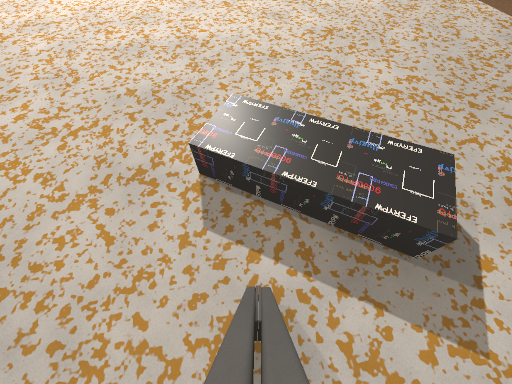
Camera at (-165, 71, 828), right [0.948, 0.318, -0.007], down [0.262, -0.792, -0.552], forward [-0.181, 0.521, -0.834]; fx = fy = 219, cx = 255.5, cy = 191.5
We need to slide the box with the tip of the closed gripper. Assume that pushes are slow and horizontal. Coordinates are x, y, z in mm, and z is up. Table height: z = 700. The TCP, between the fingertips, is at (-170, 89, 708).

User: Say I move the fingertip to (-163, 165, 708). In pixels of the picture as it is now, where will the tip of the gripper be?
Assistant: (304, 180)

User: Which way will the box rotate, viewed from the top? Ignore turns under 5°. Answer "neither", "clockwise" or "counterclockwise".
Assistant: neither

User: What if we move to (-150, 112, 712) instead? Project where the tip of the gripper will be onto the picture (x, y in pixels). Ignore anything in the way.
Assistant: (309, 259)

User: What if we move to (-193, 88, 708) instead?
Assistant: (216, 278)
